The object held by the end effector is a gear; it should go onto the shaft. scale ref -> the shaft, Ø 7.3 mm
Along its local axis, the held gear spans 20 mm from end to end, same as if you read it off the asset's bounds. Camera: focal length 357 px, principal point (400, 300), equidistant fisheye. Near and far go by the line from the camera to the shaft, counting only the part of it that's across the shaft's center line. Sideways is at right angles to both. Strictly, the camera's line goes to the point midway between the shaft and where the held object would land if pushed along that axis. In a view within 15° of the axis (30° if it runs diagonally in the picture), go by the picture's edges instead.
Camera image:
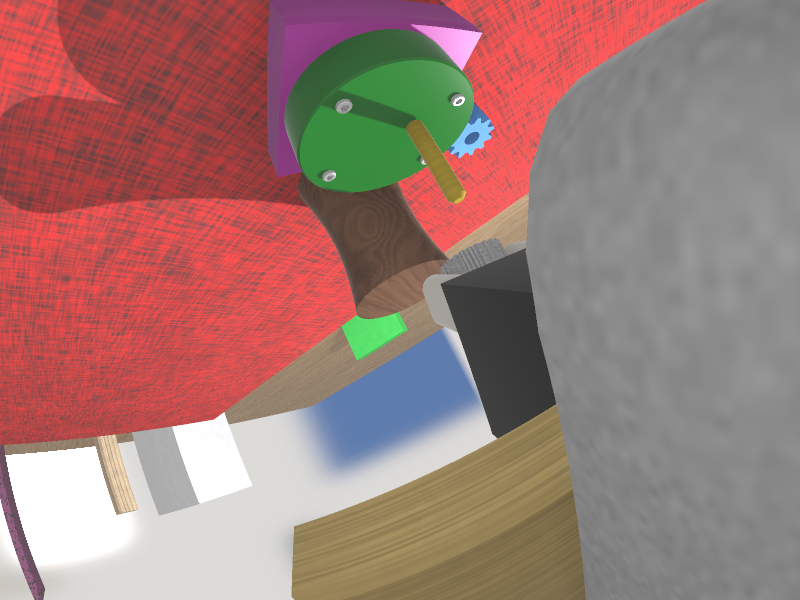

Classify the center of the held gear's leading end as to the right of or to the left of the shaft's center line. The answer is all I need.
Left
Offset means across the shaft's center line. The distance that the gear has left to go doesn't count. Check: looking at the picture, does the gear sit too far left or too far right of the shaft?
Too far left
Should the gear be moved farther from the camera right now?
Yes
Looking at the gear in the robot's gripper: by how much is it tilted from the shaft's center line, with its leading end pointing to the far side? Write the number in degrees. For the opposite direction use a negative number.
0
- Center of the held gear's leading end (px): (470, 255)
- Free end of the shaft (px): (459, 200)
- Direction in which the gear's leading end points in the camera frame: [-0.41, -0.89, 0.21]
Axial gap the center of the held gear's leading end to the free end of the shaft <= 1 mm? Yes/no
No
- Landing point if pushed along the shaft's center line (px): (443, 205)
